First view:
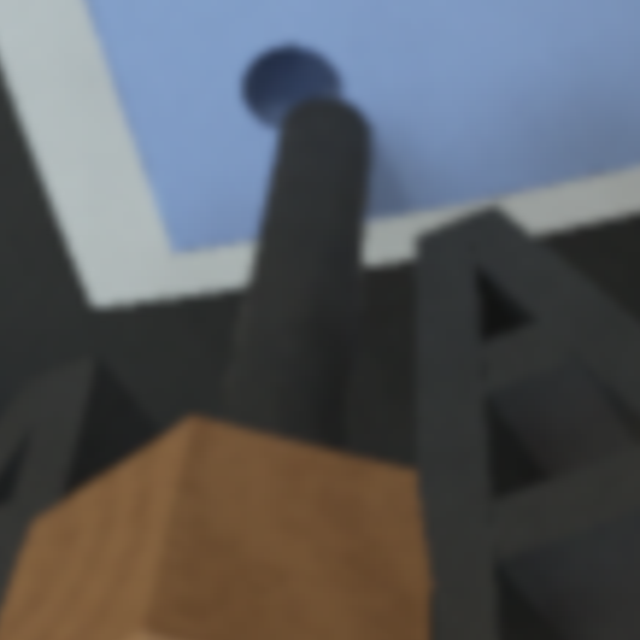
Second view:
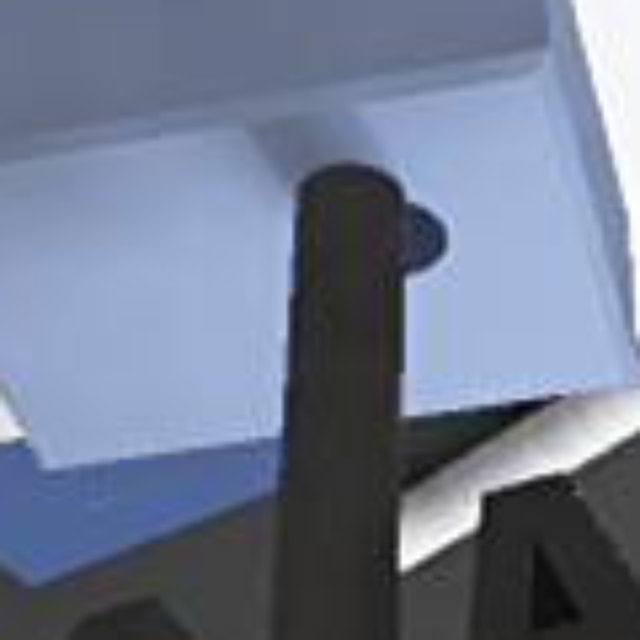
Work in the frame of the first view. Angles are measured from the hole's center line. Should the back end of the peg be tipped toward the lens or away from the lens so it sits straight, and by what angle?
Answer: Away from the lens, 2°

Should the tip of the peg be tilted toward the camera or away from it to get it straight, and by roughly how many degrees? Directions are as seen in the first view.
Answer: Toward the camera, 2°

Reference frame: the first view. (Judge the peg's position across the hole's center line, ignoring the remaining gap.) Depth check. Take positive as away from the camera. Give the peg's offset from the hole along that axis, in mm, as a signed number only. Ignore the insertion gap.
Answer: +3.3

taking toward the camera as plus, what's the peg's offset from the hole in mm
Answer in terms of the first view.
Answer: -3.3 mm

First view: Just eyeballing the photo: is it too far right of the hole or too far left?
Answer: It's too far right.

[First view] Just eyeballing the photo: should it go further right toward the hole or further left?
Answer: It should go further left.

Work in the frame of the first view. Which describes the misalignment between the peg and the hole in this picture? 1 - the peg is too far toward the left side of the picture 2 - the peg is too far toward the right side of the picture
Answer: 2
